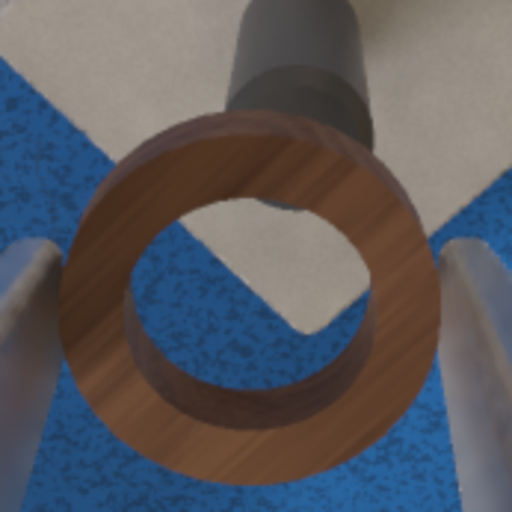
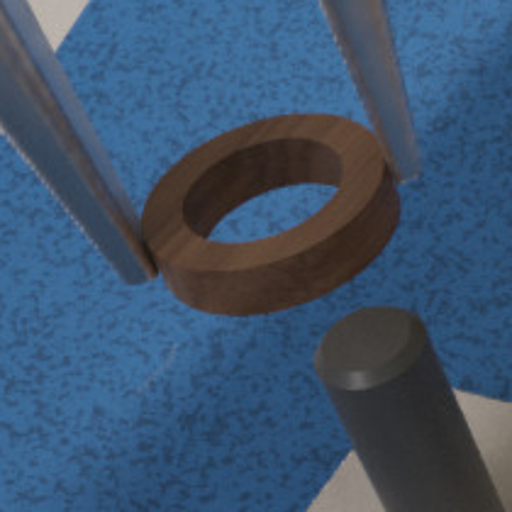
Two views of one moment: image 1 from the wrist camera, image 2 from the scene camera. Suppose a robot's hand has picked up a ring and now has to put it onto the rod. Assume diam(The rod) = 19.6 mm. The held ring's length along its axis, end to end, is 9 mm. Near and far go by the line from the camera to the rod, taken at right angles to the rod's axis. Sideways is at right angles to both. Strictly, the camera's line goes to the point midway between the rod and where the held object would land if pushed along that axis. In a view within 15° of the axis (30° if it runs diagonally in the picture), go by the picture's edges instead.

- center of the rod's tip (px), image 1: (297, 144)
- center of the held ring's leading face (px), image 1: (251, 283)
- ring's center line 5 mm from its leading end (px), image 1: (251, 301)
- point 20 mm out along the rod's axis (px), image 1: (295, 204)
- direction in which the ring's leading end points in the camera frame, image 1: [-0.03, -0.34, 0.94]
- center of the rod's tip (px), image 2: (365, 338)
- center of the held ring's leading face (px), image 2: (282, 235)
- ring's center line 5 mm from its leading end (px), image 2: (271, 210)
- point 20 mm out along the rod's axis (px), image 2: (325, 251)
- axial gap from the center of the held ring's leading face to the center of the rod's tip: 30 mm
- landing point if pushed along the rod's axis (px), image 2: (345, 367)
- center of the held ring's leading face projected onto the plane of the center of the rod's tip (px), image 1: (260, 182)
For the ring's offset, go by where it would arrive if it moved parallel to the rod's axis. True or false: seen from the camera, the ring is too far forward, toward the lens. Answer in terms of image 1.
False
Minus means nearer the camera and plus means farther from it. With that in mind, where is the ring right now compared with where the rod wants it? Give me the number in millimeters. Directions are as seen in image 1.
+5 mm
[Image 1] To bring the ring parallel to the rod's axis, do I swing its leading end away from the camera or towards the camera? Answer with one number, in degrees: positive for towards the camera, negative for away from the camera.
+3
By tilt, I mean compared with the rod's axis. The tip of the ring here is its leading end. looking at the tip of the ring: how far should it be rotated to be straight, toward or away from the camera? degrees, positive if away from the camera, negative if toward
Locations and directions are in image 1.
-3°
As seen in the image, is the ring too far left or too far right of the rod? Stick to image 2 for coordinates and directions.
Too far left
